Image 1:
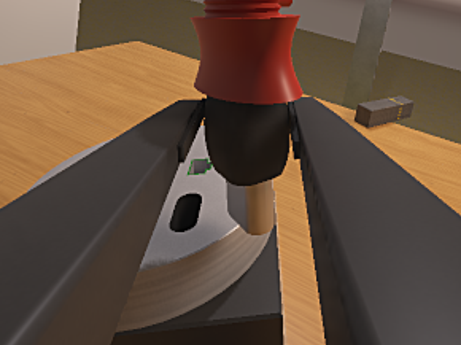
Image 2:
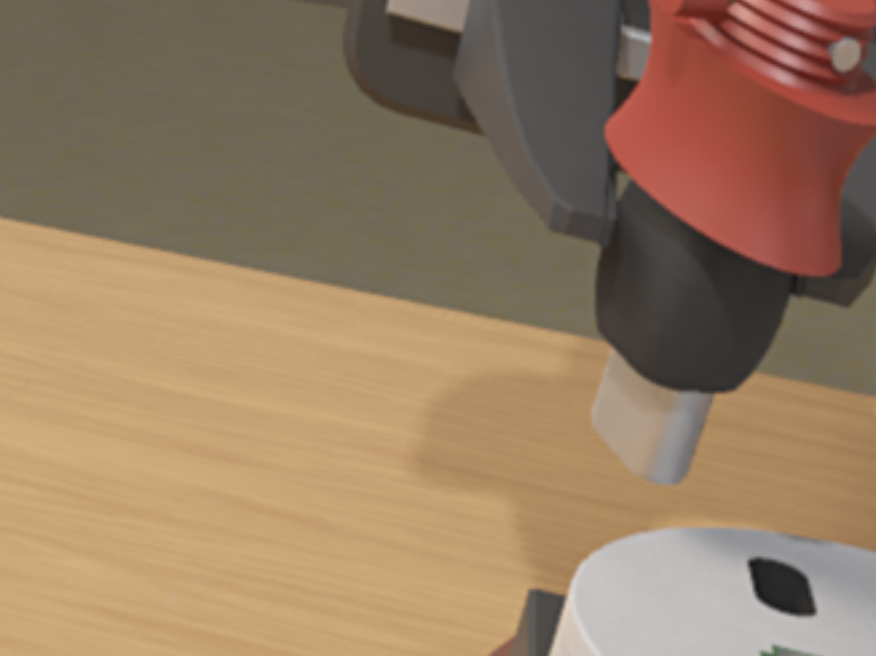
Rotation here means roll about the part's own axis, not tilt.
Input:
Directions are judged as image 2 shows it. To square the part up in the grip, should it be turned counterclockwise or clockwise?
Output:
Clockwise
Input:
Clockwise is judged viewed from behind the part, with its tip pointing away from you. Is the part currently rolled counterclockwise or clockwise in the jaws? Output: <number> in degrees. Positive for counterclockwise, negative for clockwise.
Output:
30.4
